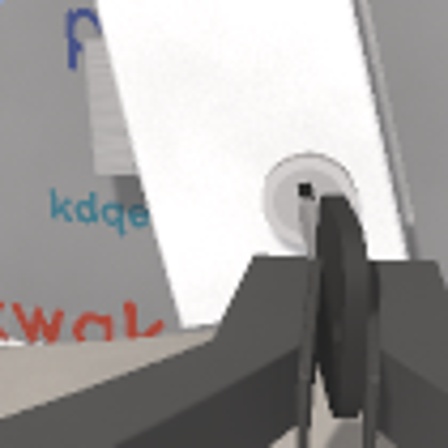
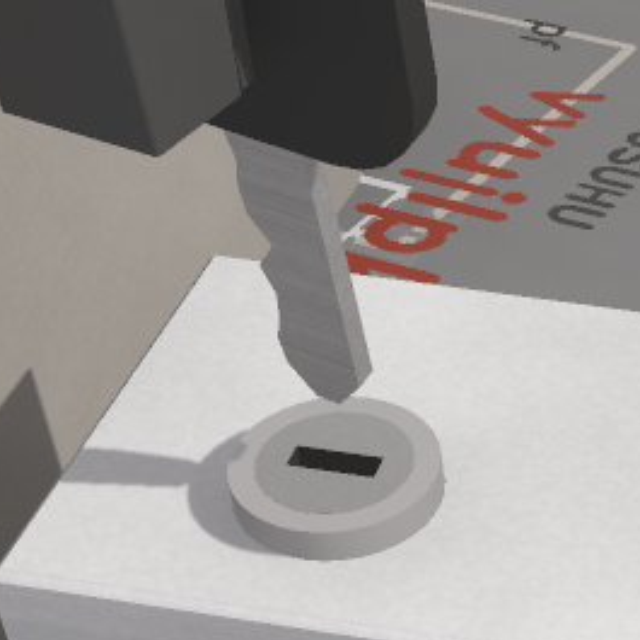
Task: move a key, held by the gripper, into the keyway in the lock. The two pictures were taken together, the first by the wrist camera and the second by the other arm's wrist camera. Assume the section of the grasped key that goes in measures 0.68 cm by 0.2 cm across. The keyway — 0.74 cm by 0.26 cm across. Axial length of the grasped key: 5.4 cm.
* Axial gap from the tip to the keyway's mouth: 7.4 mm
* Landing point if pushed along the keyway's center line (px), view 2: x=346, y=463
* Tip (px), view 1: x=305, y=211
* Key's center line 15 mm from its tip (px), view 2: x=298, y=252

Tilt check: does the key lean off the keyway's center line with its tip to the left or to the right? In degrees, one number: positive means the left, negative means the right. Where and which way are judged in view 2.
-4

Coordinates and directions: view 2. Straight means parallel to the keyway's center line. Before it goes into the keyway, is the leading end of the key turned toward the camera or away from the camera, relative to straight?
away

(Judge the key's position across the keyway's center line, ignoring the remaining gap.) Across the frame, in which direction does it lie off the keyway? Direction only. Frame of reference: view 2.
right
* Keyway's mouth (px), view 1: x=308, y=202

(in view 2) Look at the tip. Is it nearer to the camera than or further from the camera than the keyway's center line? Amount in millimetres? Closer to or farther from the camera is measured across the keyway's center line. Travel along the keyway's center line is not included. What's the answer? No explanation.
0.4 mm nearer

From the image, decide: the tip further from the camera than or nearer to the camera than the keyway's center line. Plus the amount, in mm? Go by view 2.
0.4 mm nearer
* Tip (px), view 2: x=335, y=391
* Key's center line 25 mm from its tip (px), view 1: x=323, y=263
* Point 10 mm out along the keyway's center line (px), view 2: x=319, y=363
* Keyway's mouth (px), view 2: x=335, y=461
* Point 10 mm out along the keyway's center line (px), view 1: x=305, y=221
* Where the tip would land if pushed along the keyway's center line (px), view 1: x=307, y=197

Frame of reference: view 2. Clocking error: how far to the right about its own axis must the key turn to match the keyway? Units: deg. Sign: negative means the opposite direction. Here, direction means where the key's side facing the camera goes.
14

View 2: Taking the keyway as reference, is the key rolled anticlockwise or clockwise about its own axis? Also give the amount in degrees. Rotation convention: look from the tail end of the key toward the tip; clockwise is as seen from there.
14 deg clockwise
